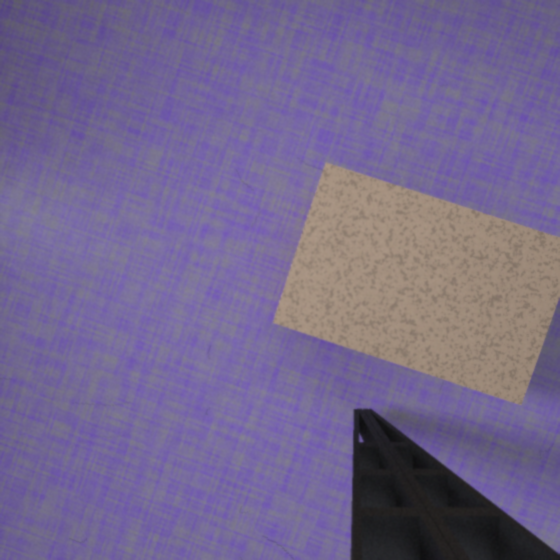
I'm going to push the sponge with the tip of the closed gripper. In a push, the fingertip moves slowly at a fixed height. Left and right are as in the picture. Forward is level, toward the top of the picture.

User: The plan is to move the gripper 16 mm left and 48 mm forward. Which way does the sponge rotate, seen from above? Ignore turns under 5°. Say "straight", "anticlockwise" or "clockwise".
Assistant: clockwise

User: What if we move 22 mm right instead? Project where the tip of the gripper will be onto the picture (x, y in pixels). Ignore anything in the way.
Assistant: [414, 419]

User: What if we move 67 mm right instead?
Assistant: [521, 420]
